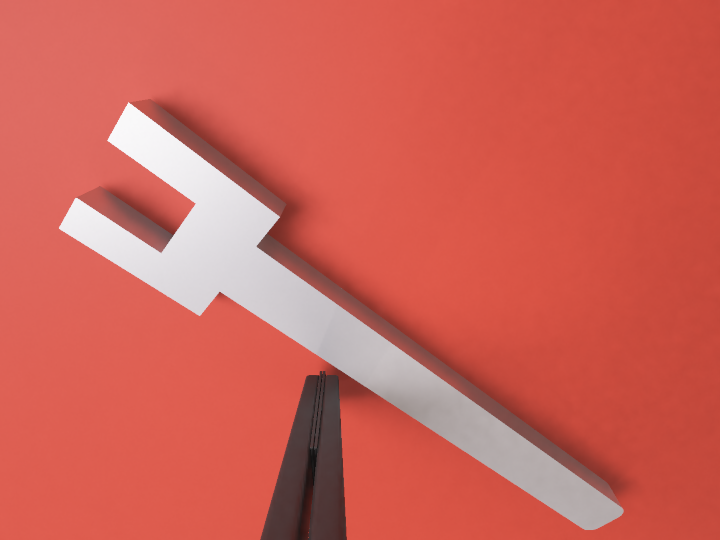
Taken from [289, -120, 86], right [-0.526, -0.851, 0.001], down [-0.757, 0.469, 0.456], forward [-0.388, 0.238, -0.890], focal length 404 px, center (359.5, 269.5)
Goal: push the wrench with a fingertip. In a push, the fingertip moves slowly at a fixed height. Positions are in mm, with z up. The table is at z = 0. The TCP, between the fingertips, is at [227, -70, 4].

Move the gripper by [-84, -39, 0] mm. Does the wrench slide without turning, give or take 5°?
Yes
